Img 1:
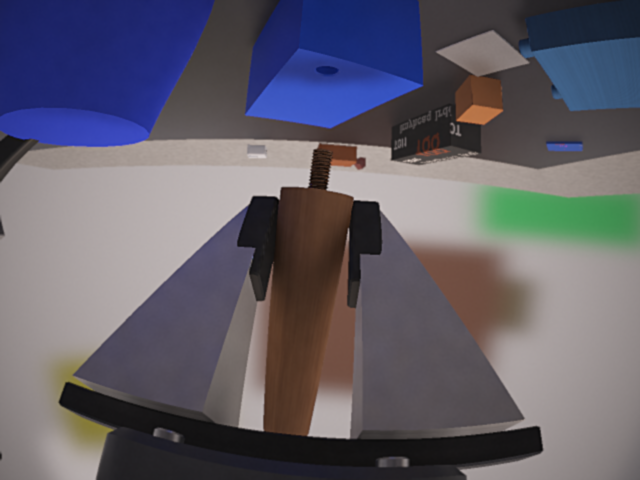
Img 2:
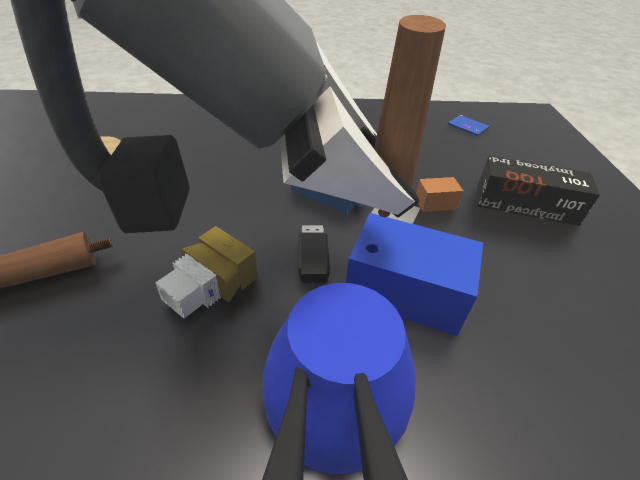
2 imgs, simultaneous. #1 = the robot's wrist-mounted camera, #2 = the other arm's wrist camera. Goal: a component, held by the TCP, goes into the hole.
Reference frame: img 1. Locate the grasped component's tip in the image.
(323, 151)
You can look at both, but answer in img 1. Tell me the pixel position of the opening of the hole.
(327, 71)
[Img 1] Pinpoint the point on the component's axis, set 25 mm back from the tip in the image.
(310, 239)
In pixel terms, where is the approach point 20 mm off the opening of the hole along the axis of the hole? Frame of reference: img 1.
(323, 136)
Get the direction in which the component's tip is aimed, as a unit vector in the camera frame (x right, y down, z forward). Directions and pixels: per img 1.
[0.14, -0.99, -0.04]
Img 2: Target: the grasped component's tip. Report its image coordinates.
(383, 213)
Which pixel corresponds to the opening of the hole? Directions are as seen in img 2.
(372, 248)
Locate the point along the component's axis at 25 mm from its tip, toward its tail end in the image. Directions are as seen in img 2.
(392, 172)
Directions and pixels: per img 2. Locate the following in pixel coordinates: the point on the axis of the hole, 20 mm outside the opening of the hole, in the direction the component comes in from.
(377, 219)
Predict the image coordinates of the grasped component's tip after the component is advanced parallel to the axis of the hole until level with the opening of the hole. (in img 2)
(377, 247)
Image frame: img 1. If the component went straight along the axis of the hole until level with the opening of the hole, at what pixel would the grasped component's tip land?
(327, 75)
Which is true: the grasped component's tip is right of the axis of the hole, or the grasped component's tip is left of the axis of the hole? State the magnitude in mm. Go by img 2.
2.4 mm right
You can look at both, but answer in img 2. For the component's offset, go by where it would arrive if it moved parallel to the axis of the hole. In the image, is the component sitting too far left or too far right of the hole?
Right
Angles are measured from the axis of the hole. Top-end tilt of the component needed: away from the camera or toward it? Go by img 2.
The top end needs tilting 4.9° away from the camera.
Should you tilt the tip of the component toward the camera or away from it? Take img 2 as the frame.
toward
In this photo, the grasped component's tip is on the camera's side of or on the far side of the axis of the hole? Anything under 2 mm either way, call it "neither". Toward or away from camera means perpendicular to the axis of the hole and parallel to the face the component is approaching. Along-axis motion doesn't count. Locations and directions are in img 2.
neither
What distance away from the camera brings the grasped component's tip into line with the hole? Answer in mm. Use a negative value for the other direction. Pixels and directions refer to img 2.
-0.8
